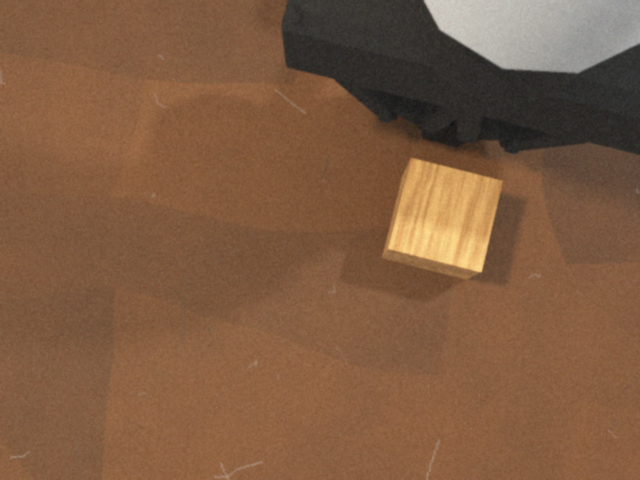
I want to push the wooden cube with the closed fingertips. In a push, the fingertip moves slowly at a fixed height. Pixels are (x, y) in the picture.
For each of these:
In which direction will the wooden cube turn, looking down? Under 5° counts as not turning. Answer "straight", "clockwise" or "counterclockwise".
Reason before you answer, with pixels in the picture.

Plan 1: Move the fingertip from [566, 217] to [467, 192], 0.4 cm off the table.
Center of mass: [439, 221]
Looking along the push, its line passes 1.4 cm right of the center of mass.
Pushing on the right turns it counterclockwise.
Answer: counterclockwise
